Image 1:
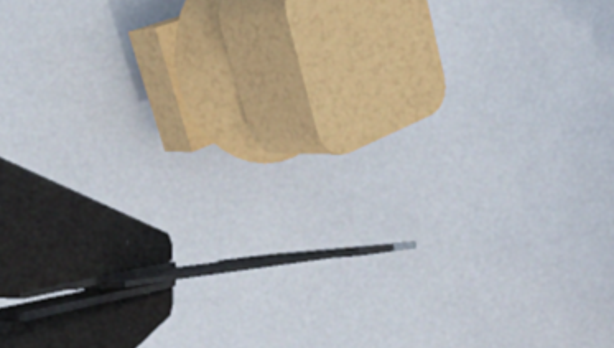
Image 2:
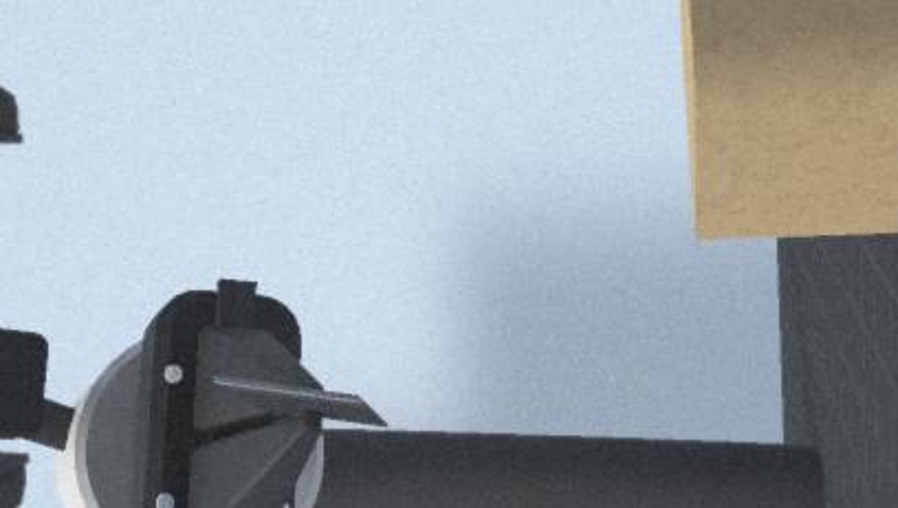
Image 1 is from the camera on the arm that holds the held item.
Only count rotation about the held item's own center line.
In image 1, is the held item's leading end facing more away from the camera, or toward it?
Away

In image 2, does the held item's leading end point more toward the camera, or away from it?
Toward

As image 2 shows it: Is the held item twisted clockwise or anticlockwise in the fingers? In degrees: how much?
6.4° clockwise

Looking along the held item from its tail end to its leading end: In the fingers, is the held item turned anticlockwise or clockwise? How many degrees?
6.4° anticlockwise
